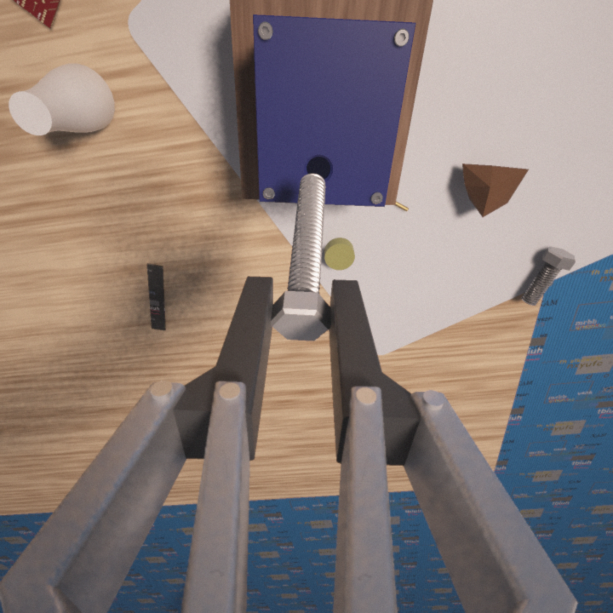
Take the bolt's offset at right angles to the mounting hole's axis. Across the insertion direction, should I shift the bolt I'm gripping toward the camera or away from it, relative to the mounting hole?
I should shift it away from the camera.

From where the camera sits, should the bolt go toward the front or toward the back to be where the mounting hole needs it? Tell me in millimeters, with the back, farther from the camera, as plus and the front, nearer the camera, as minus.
+3.2 mm

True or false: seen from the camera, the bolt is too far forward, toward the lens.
True

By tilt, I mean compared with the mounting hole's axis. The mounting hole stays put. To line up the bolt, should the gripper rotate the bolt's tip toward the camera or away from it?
Rotate the tip 18° away from the camera.

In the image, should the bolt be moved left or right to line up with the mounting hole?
Right

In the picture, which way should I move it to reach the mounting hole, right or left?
right

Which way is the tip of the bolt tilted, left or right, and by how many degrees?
Right, 4 degrees

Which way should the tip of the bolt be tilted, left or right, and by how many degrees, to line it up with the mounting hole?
Left, 4 degrees
